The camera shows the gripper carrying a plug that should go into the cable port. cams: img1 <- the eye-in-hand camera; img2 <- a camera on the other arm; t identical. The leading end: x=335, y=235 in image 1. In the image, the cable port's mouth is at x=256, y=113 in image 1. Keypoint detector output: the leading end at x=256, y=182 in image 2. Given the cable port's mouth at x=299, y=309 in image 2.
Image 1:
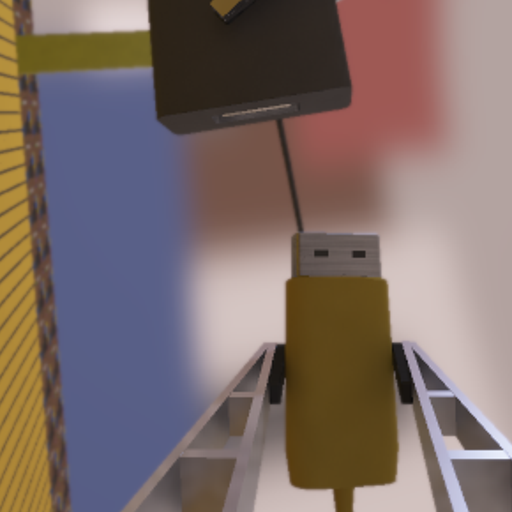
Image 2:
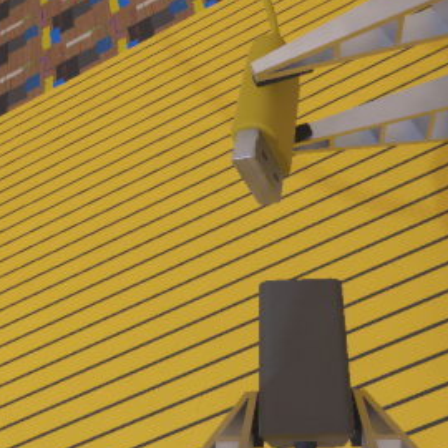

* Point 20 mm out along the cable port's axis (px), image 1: x=267, y=193
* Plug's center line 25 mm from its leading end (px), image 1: x=338, y=344
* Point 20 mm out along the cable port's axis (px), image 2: x=296, y=241
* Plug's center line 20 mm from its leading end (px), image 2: x=265, y=130
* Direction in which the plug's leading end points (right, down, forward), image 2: [-0.12, 0.79, -0.61]
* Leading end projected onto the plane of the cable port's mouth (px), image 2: x=256, y=293
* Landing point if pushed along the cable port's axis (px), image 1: x=315, y=114
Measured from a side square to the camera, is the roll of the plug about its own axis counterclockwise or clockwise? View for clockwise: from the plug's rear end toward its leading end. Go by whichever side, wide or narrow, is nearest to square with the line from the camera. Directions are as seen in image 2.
Clockwise
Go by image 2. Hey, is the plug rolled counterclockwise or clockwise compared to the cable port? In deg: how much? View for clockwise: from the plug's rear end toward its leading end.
17 degrees clockwise
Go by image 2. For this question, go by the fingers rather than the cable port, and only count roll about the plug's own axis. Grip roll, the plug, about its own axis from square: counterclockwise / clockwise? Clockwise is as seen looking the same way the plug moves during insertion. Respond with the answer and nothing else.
Clockwise
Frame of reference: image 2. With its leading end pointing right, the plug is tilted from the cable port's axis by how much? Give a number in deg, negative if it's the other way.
-7
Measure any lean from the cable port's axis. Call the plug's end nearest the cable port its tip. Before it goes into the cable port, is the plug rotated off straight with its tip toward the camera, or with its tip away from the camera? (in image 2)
It's rotated with its tip toward the camera.
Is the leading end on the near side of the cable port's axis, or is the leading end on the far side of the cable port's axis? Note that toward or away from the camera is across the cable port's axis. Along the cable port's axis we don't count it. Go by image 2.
Near side
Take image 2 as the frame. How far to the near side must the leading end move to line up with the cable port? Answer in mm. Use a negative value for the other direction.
-14.0
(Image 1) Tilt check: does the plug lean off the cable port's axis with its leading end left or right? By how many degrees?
8 degrees right
